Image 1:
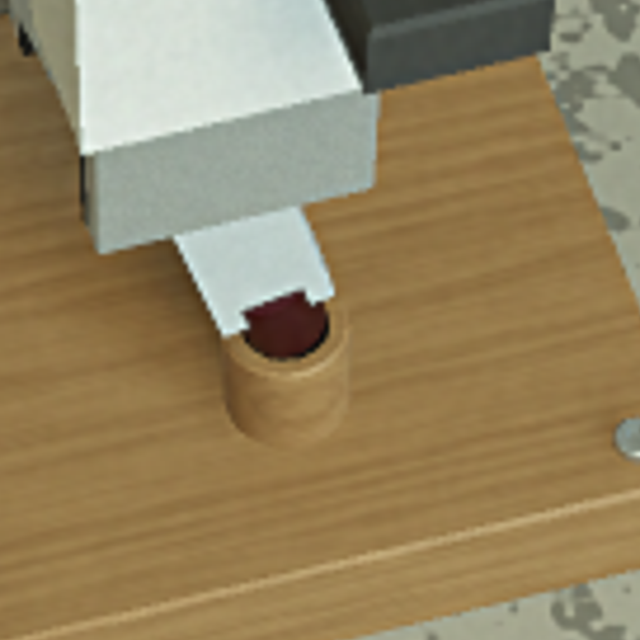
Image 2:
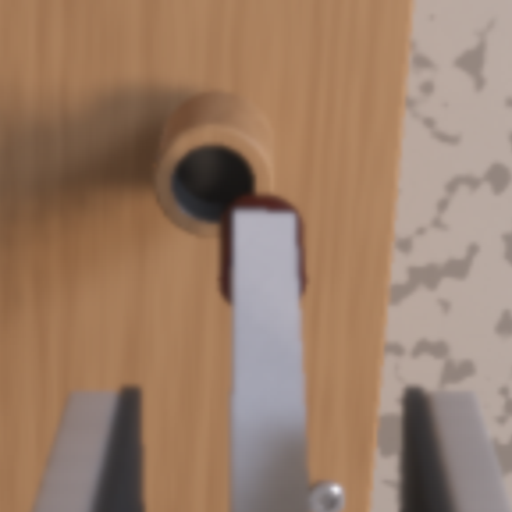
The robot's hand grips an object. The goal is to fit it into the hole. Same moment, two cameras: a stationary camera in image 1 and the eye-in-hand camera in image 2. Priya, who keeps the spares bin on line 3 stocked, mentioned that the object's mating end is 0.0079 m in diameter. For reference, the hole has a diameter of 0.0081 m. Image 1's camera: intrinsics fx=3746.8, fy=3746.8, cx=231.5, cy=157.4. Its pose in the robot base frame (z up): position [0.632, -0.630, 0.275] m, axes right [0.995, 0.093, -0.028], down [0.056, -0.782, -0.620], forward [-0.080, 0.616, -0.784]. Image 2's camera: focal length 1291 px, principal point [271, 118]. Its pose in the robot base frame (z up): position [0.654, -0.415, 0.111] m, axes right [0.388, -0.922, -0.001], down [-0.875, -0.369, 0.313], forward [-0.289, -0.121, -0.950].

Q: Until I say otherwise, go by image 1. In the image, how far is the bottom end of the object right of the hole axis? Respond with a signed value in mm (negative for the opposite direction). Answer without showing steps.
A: +0.1
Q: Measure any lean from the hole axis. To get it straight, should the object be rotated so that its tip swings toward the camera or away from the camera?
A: Toward the camera
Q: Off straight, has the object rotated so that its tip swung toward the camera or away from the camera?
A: Away from the camera
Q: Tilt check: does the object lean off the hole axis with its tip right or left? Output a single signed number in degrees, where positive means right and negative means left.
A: +12.7
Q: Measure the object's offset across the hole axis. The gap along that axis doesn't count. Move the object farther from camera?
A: Yes
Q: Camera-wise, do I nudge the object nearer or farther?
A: farther
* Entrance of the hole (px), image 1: [285, 324]
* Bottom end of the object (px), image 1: [285, 321]
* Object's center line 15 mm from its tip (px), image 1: [245, 236]
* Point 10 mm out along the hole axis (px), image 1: [283, 259]
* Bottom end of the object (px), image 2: [261, 225]
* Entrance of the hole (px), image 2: [213, 184]
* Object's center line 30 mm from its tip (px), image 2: [266, 469]
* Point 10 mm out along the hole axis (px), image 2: [208, 223]
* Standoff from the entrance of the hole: 7.3 mm
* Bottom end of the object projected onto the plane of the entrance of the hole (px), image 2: [261, 197]
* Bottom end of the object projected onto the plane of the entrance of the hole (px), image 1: [286, 367]
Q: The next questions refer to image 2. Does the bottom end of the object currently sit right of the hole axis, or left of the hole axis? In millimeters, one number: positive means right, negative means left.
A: +4.9
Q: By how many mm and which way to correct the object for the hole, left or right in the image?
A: 4.9 mm left
